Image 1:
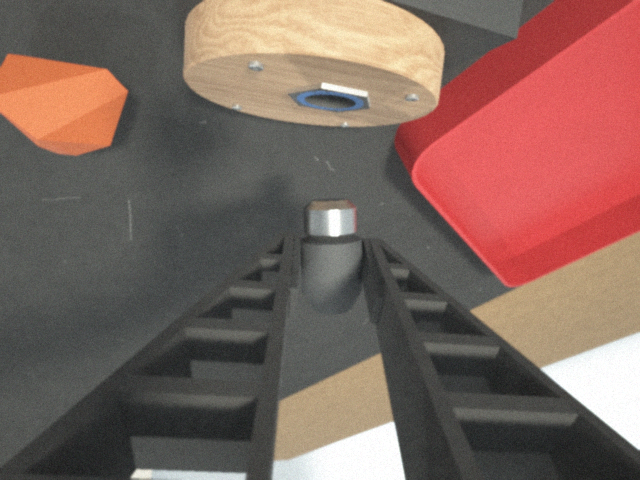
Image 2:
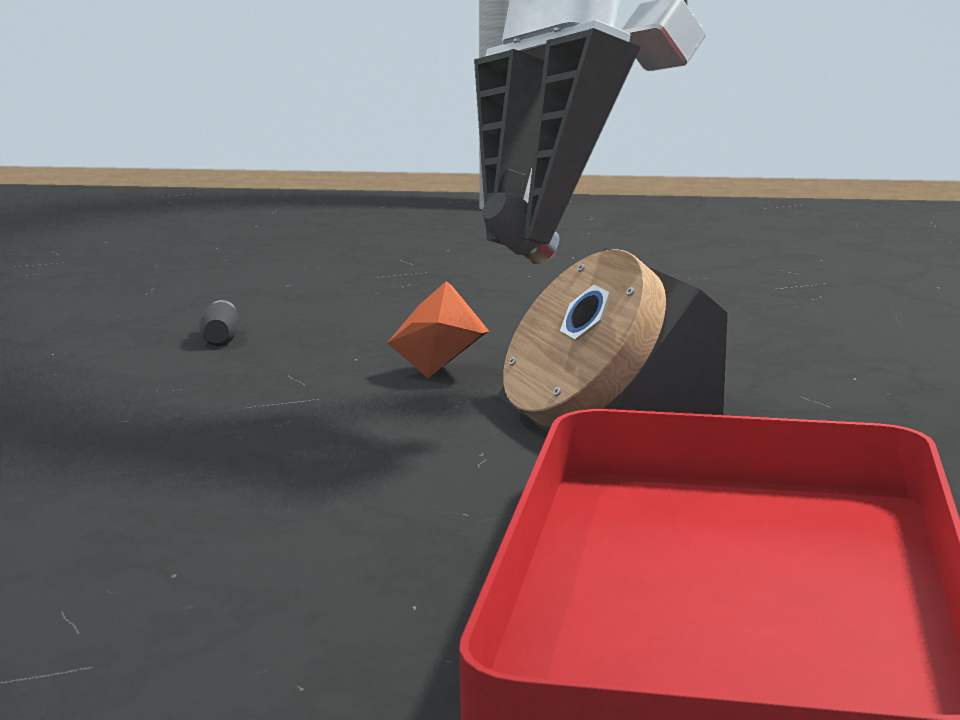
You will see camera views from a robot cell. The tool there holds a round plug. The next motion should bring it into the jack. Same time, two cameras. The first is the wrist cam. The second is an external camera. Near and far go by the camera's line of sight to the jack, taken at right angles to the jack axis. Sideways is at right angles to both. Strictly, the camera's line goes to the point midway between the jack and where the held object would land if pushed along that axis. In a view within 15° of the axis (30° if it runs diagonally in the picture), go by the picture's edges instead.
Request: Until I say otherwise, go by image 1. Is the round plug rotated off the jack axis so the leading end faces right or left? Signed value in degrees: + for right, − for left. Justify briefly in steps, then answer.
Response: Leading end at (329, 199)
30 mm back along its center line: (331, 281)
If it were straight, that would be at (321, 282)
The difference has a component of 9.9 px right
At about 2.73 px/mm, that's 9.9 / 2.73 = 3.6 mm
Its rear end leans asin(3.6 / 30) = 7° that way, so its leading end points left
So: -7
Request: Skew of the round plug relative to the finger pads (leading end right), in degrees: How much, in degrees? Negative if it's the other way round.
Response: -7
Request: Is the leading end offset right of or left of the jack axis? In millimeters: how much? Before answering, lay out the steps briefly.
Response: Leading end at (329, 199), jack at (330, 101)
Gap along the axis ≈ 35.9 mm
Pushed straight in, it lands at (339, 93)
Its miss has a component of 8.3 px right
Scale that way ≈ 2.82 px/mm
Offset = 8.3 / 2.82 = 2.9 mm
So: Right, 2.9 mm
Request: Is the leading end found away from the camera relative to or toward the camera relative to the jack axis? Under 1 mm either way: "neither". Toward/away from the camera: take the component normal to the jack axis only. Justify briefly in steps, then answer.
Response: Image 1: leading end at (329, 199), jack at (330, 101)
Image 2: leading end at (547, 250), jack at (584, 311)
Let g be the gap along the axis, d the offset away from image 1's camera, and s the offset to the right in image 1
s ≈ 2.9 mm
In image 1 it looks 32.0 mm out along the axis: 0.97 g + 0.24 d = 32.0
In image 2 it looks -11.8 mm across the axis (down is positive): 0.91 d - 0.42 s = -11.8
Solving: g = 35.9 mm, d = -11.6 mm
So: Toward
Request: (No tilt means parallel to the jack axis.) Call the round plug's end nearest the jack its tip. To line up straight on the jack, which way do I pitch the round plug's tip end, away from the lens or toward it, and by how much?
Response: Away from the lens, 3°
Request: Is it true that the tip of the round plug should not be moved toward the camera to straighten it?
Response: Yes
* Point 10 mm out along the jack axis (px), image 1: (327, 129)
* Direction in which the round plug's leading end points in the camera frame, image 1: [-0.03, -0.98, -0.18]
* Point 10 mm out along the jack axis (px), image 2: (570, 300)
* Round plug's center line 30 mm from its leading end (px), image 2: (507, 216)
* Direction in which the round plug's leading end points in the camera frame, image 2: [0.66, 0.48, 0.58]
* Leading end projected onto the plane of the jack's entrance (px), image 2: (597, 291)
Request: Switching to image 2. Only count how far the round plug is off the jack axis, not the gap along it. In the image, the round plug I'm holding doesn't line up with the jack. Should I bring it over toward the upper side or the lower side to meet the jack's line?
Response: lower
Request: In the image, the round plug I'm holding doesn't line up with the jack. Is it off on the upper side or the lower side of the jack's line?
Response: upper
